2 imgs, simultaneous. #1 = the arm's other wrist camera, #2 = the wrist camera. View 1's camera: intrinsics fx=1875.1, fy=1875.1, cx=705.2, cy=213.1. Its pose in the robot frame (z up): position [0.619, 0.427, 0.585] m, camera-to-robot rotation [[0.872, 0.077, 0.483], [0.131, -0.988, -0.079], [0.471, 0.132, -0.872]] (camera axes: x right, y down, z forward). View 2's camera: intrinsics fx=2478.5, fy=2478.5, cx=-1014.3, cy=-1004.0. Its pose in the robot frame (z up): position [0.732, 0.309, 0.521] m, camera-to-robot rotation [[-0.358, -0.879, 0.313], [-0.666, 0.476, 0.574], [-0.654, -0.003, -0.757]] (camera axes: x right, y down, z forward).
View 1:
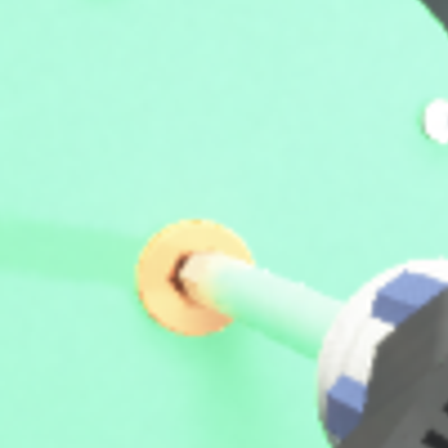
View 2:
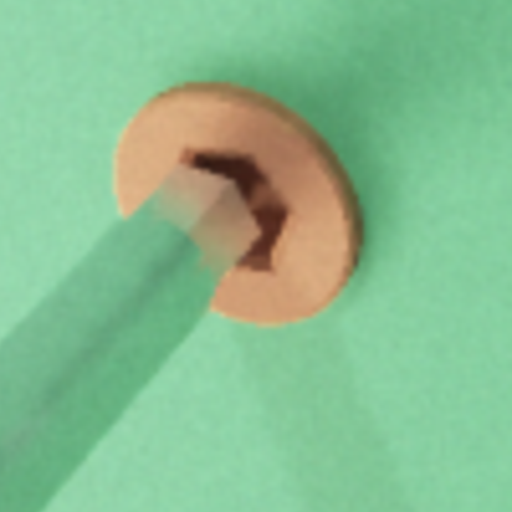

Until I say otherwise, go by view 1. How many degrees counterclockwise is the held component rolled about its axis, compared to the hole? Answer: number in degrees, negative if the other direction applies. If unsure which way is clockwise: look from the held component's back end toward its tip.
-10
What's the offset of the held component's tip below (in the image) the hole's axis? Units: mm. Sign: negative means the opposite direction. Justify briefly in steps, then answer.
Tip at [204, 274], hole at [198, 279]
Gap along the axis ≈ 1.4 mm
Pushed straight in, it lands at [202, 273]
Its miss has a component of 6.4 px up in the image
Scale that way ≈ 7.4 px/mm
Offset = 6.4 / 7.4 = 0.9 mm
Answer: -0.9
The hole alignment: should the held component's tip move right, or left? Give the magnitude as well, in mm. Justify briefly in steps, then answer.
Tip at [204, 274], hole at [198, 279]
Gap along the axis ≈ 1.4 mm
Pushed straight in, it lands at [202, 273]
Its miss has a component of 4.0 px right
Scale that way ≈ 7.61 px/mm
Offset = 4.0 / 7.61 = 0.5 mm
Answer: 0.5 mm left
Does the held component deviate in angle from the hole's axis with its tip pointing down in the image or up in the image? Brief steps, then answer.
Tip at [204, 274]
50 mm back along its center line: [319, 327]
If it were straight, that would be at [313, 348]
The difference has a component of 20.0 px up in the image
At about 8.98 px/mm, that's 20.0 / 8.98 = 2.2 mm
Its back end leans asin(2.2 / 50) = 3° that way, so its tip points down in the image
Answer: Down
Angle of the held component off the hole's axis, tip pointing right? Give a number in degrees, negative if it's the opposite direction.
-1
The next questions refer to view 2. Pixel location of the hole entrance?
[229, 209]
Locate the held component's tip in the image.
[207, 213]
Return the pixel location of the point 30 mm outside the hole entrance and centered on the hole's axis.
[90, 395]
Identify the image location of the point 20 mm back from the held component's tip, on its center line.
[102, 331]
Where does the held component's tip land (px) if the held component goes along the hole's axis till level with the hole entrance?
[213, 205]
